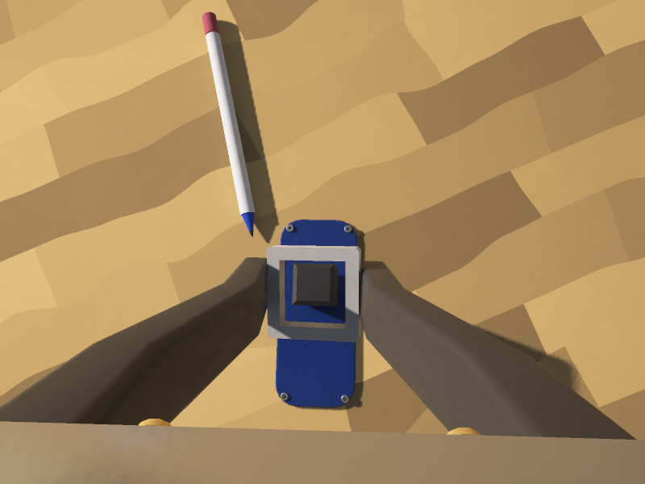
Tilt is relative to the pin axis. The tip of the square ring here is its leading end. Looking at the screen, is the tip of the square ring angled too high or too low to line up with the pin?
Too high
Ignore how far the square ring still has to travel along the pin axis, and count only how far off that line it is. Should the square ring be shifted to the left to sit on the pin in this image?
Yes
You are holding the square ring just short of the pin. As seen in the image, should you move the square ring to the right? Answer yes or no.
No
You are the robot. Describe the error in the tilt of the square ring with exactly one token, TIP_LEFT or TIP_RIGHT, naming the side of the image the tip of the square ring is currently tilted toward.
TIP_RIGHT
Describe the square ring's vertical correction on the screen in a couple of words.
Move it up
